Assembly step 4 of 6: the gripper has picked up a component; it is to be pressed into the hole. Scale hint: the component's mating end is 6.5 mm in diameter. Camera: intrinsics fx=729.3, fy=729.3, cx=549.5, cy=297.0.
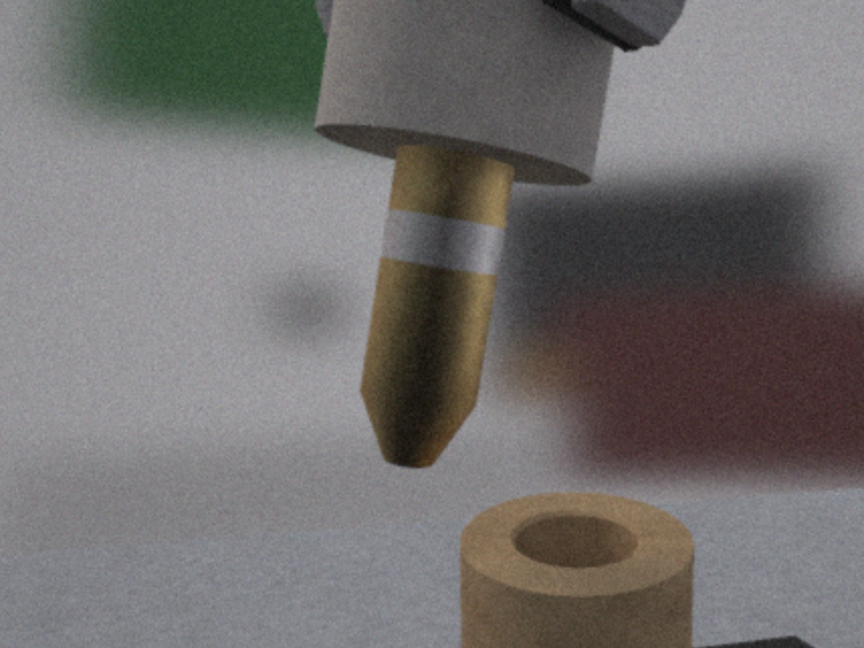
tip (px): (408, 460)
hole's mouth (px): (576, 536)
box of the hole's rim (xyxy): [515, 511, 637, 565]
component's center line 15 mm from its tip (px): (450, 197)
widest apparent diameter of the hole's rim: 122 px
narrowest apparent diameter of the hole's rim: 54 px
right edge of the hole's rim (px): (636, 533)
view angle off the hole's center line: 65.3°
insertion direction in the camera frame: [0.00, 0.99, 0.12]
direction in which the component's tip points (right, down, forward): [-0.16, 0.99, 0.04]
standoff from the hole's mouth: 0.0057 m
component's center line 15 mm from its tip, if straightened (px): (402, 192)
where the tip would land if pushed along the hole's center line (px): (410, 555)
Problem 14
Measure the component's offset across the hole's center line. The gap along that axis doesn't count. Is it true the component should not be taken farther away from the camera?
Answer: No
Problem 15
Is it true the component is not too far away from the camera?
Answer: Yes
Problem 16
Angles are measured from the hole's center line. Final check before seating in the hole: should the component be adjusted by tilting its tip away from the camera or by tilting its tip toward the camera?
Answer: It should be adjusted by tilting its tip 3.4° away from the camera.
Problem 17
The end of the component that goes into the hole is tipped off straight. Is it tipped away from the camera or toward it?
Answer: toward
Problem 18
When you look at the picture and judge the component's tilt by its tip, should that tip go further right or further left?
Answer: The tip should go further right.
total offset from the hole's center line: 0.0099 m
